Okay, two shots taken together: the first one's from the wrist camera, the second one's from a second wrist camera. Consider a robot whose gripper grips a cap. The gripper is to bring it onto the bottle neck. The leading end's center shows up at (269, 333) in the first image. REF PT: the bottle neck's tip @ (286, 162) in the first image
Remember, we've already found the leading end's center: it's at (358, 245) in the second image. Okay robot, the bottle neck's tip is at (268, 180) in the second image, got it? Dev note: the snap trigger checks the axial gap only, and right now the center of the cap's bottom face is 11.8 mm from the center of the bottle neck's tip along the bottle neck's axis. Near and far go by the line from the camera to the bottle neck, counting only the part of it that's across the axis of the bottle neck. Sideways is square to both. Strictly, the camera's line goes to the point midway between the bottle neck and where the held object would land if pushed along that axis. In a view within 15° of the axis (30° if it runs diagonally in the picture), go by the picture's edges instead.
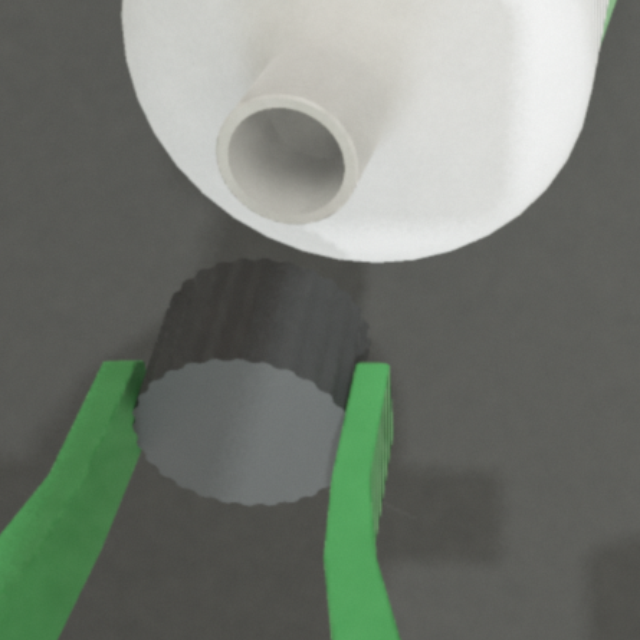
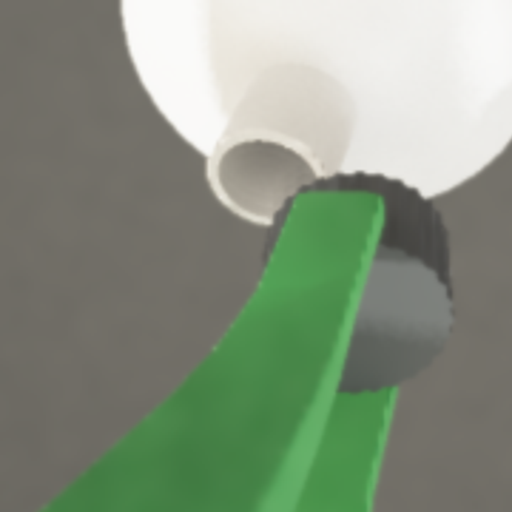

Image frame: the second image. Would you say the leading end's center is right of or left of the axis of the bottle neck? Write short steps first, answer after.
Leading end at (358, 245), bottle neck at (268, 180)
Gap along the axis ≈ 11.8 mm
Pushed straight on, it lands at (380, 183)
Its miss has a component of 104.6 px right
Scale that way ≈ 8.29 px/mm
Offset = 104.6 / 8.29 = 12.6 mm
Final answer: Right
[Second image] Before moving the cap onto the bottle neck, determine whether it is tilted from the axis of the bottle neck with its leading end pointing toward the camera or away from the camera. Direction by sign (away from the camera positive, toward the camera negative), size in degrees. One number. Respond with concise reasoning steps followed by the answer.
Leading end at (358, 245)
10 mm back along its center line: (356, 298)
If it were straight, that would be at (337, 305)
The difference has a component of 10.6 px toward the camera
At about 6.57 px/mm, that's 10.6 / 6.57 = 1.6 mm
Its back end leans asin(1.6 / 10) = 9° that way, so its leading end points away from the camera
Final answer: 9
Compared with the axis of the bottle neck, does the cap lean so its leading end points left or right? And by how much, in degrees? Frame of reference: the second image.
Left, 9°
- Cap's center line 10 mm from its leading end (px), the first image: (251, 406)
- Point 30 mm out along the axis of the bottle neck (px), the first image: (191, 308)
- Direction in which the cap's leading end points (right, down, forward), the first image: [-0.02, -0.63, 0.77]
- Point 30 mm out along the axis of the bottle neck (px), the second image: (185, 355)
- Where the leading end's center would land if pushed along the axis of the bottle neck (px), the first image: (299, 276)
